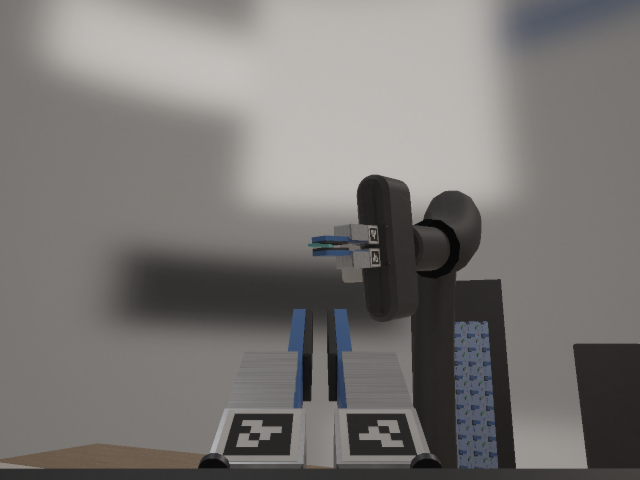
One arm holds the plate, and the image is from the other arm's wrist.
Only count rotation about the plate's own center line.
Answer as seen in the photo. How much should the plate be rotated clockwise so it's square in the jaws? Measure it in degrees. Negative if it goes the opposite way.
-4
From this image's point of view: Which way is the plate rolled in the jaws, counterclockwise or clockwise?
clockwise
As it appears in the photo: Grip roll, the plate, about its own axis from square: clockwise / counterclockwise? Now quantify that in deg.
clockwise, 4°
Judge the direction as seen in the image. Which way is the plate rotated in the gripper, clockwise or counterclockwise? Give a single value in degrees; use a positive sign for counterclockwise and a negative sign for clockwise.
-4
